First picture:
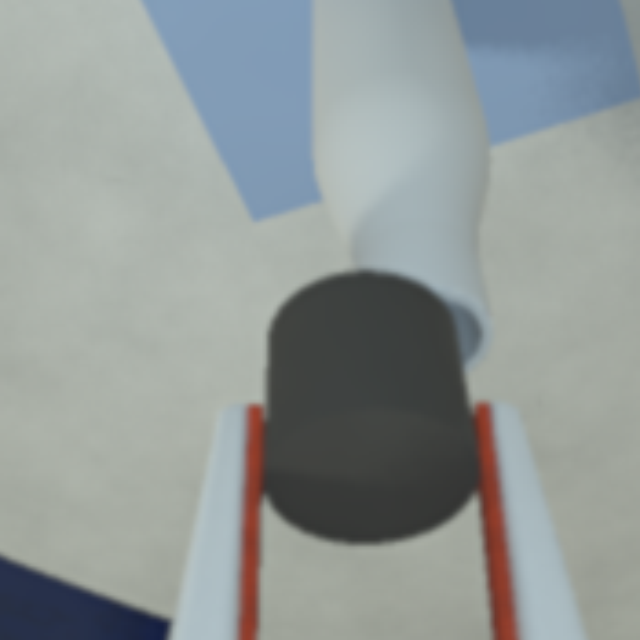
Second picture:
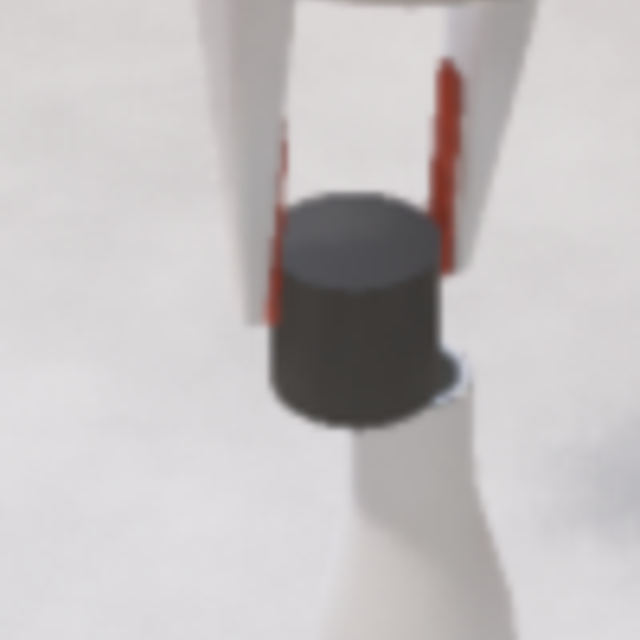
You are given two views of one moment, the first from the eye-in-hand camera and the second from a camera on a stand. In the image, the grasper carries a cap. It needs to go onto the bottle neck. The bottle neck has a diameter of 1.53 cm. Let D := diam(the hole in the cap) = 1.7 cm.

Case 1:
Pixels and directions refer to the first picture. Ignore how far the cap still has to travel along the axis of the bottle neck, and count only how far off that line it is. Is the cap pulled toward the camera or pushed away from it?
pulled
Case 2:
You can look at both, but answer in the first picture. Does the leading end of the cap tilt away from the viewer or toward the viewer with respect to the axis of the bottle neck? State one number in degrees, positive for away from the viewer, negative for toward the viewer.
-0.6
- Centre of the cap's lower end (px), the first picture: (362, 341)
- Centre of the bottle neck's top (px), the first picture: (426, 340)
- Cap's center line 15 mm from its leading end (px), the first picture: (369, 442)
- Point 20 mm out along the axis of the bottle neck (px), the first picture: (443, 475)
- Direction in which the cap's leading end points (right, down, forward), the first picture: [-0.01, -0.53, 0.85]
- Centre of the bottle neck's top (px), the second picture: (410, 371)
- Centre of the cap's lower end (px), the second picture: (355, 380)
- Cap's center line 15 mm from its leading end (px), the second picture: (354, 276)
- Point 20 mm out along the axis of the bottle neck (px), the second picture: (408, 233)
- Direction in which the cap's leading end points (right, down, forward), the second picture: [0.04, 0.91, 0.40]
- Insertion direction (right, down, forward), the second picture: [0.05, 0.92, 0.40]
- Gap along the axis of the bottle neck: 0.6 mm
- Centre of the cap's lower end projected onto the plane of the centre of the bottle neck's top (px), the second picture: (355, 384)
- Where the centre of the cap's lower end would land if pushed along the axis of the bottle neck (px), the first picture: (362, 337)
